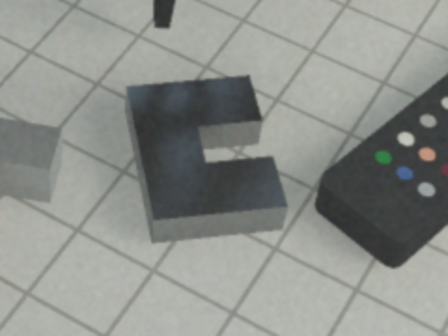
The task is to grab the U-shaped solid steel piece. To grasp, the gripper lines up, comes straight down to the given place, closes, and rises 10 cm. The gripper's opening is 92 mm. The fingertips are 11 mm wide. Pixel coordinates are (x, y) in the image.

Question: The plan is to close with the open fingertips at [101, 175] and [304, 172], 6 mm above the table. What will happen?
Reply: It's held firmly, and lifts cleanly.
